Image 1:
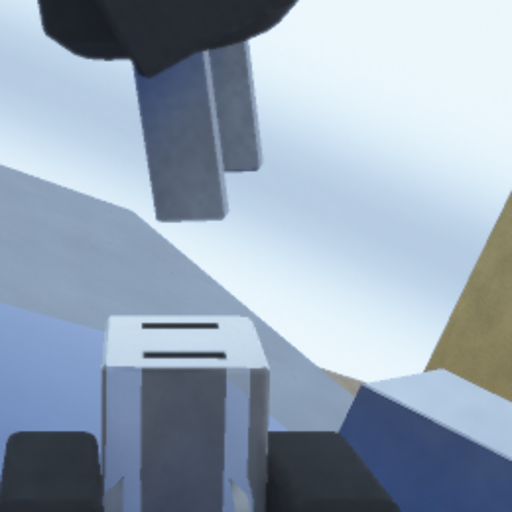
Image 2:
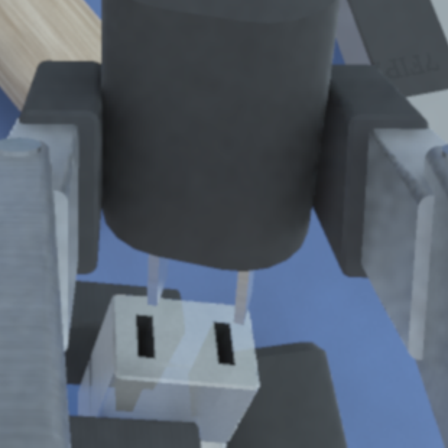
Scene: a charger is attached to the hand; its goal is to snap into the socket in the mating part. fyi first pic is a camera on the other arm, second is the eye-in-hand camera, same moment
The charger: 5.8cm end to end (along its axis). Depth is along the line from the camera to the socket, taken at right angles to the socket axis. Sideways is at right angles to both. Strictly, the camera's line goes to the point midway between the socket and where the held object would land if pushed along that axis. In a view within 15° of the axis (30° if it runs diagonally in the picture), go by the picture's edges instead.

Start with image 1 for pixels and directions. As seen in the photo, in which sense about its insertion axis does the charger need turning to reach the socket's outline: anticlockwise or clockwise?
anticlockwise
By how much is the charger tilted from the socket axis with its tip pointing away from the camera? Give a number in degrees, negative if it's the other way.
12
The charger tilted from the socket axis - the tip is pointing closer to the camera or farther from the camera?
Farther
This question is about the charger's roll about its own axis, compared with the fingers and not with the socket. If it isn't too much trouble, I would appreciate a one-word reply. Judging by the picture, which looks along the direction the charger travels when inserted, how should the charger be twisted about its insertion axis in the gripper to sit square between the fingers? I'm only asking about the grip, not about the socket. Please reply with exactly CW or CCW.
CCW
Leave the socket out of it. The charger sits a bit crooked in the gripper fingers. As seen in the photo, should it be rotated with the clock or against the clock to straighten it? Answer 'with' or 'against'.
against
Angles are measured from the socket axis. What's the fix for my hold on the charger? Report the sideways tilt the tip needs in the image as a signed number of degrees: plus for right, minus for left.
-9°
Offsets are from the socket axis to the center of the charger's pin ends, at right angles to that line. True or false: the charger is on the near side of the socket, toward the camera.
True
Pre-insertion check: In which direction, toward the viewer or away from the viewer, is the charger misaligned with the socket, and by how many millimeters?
Toward the viewer, 1.5 mm
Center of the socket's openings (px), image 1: (182, 339)
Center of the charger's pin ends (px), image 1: (212, 194)
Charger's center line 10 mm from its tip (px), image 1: (197, 88)
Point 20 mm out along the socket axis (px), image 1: (186, 126)
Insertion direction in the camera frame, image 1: [0.00, 0.96, 0.26]
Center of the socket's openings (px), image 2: (185, 339)
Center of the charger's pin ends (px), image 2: (199, 300)
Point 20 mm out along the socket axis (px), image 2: (219, 263)
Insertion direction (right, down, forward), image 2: [-0.22, 0.73, 0.65]
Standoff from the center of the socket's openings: 14.0 mm
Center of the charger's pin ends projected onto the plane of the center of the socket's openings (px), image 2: (176, 352)
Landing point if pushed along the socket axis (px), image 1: (208, 343)
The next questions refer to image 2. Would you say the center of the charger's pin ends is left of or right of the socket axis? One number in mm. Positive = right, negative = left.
-0.4
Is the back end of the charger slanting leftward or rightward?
It slants leftward.
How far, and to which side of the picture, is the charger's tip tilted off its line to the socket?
14° to the right
